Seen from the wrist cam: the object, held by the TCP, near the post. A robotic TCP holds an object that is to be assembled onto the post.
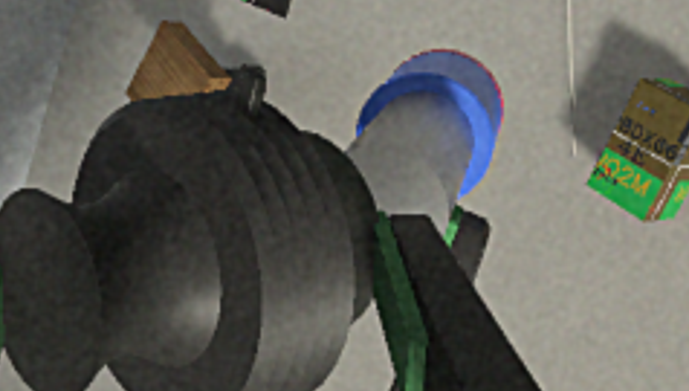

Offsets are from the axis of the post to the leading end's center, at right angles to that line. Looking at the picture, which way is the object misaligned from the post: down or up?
Up
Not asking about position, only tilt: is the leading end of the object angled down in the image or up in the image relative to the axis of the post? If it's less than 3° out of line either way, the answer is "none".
none
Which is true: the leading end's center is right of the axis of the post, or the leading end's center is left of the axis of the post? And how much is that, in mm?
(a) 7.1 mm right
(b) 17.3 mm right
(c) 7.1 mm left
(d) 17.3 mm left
c
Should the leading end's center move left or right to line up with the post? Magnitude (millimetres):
Right, 7.1 mm
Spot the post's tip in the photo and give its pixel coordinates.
[381, 208]
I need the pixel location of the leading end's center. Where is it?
[305, 230]
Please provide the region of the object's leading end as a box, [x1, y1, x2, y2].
[237, 129, 384, 332]
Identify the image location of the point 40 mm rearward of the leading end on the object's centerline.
[77, 285]
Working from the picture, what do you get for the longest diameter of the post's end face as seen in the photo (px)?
134 px
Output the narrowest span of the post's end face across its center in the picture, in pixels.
124 px
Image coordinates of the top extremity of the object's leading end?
[307, 130]
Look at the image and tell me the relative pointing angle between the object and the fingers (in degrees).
51.5°
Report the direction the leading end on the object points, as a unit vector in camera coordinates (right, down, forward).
[0.77, -0.06, 0.64]
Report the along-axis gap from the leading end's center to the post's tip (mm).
27.0 mm
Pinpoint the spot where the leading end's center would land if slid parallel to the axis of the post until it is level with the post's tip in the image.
[340, 187]
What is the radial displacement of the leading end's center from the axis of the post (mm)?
7.7 mm
